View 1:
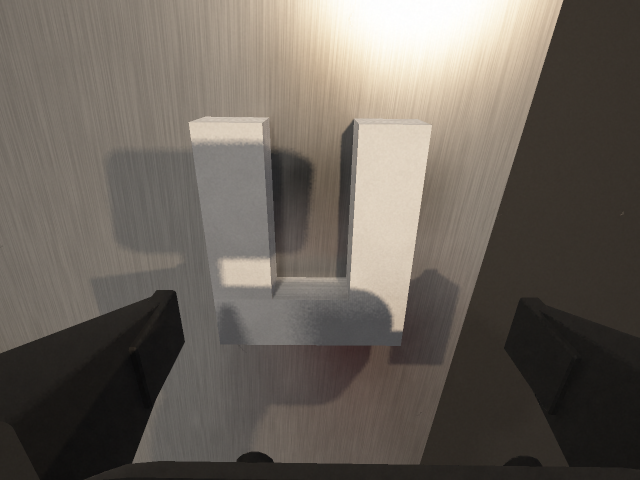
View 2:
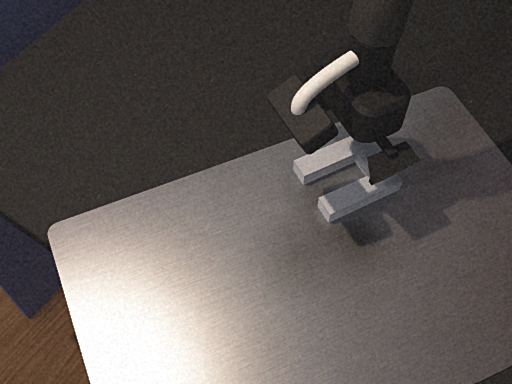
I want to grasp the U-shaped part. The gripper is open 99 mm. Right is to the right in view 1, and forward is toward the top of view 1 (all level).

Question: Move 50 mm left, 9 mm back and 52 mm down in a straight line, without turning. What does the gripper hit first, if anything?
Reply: The U-shaped part
